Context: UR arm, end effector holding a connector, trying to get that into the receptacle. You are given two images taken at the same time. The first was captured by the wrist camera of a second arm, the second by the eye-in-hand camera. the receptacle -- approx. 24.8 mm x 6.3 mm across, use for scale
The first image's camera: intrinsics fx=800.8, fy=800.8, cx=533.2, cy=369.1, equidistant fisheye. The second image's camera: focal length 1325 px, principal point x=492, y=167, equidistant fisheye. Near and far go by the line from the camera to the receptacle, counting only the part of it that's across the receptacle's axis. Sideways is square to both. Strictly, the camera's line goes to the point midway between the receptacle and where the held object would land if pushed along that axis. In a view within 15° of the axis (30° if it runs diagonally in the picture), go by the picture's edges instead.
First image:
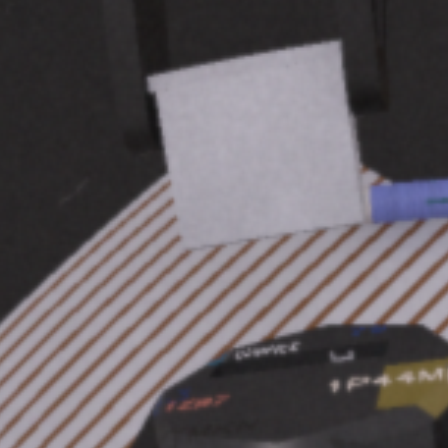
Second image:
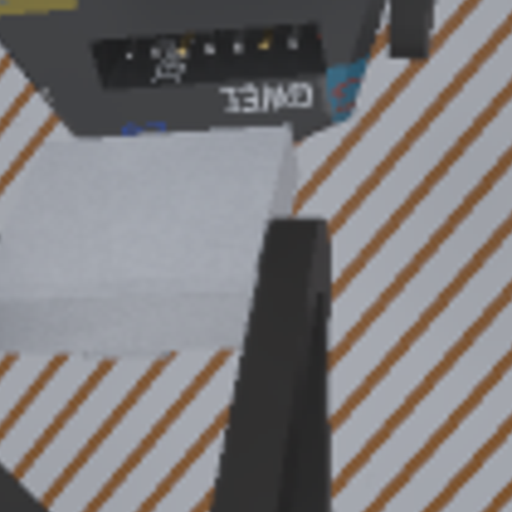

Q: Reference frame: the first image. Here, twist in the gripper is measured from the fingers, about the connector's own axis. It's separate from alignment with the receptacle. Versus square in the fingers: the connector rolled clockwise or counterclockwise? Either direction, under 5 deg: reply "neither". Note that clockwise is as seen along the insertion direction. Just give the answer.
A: neither
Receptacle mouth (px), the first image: x=298, y=358
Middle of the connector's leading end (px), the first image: x=275, y=233
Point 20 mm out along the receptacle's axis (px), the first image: x=271, y=213
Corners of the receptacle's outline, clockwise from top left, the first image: x=219, y=362, x=389, y=340, x=386, y=355, x=207, y=378
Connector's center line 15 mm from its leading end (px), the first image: x=257, y=119
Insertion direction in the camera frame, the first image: [0.09, 0.93, 0.37]
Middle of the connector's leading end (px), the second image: x=170, y=155
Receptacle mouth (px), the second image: x=206, y=57
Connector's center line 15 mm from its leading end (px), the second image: x=134, y=259
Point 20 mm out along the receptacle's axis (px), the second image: x=165, y=172
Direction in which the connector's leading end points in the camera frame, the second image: [0.01, -0.59, 0.81]
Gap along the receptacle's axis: 17 mm
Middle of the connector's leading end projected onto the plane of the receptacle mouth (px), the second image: x=206, y=57
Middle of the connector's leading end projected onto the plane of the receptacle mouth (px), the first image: x=298, y=358
